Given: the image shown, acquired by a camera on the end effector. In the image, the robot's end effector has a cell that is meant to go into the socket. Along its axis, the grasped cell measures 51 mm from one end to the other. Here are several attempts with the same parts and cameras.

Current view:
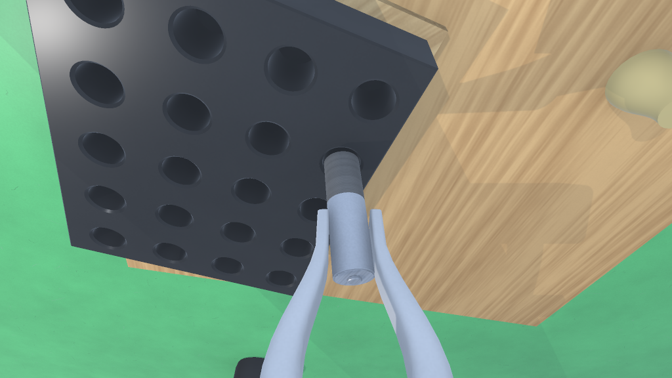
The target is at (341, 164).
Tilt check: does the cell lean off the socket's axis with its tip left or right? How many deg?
6.1° left

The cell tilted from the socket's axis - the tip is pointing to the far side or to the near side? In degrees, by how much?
10.7° to the near side

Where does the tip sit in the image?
(341, 162)

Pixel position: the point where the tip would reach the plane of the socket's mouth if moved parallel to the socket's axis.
(341, 158)

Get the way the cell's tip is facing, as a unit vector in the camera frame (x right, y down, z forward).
[-0.08, -0.80, 0.59]

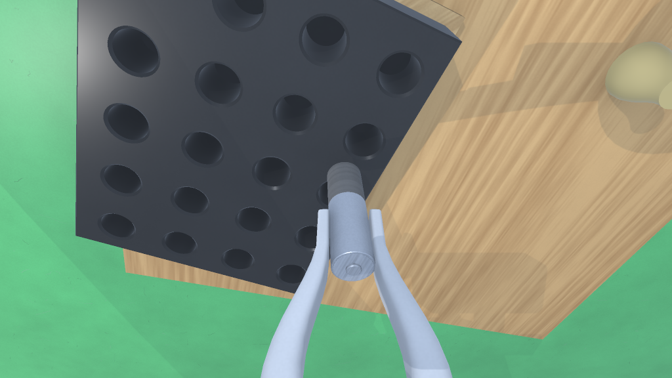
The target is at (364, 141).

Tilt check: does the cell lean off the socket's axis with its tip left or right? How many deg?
2.2° left

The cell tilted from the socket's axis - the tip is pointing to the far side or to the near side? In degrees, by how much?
1.7° to the near side

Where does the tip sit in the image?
(343, 175)

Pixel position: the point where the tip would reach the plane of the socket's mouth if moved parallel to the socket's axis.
(343, 161)

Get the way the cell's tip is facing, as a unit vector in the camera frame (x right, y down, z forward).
[-0.04, -0.61, 0.79]

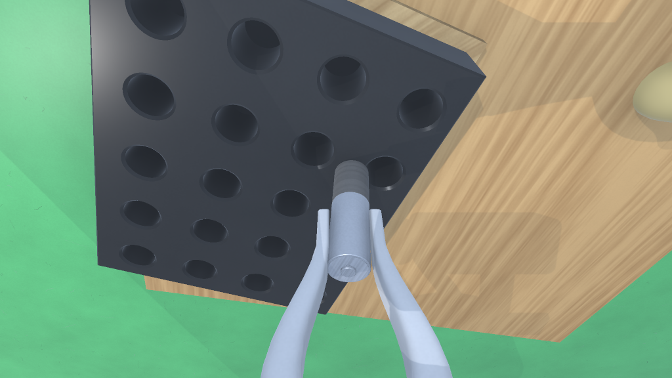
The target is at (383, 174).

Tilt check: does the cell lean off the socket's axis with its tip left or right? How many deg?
3.2° right

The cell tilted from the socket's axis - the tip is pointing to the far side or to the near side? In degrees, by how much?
0.6° to the near side

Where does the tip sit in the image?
(351, 173)

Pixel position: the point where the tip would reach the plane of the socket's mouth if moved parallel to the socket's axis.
(351, 172)

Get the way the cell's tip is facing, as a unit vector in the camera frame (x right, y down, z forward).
[0.05, -0.64, 0.76]

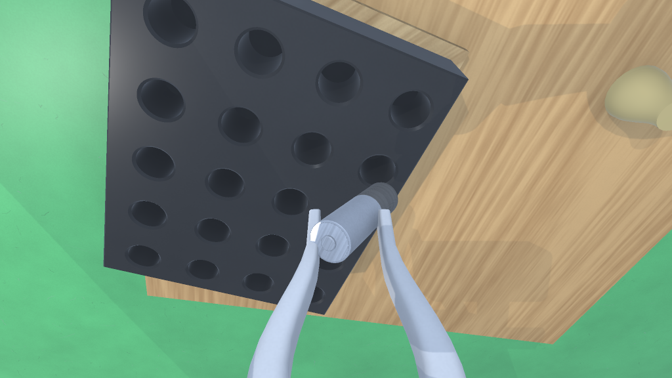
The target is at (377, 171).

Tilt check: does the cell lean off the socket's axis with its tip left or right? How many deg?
21.8° right

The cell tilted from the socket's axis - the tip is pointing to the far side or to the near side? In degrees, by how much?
25.5° to the far side

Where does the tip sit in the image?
(382, 198)

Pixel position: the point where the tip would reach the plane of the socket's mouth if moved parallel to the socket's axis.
(378, 178)

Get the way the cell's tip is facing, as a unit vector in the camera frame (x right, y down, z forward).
[0.44, -0.25, 0.86]
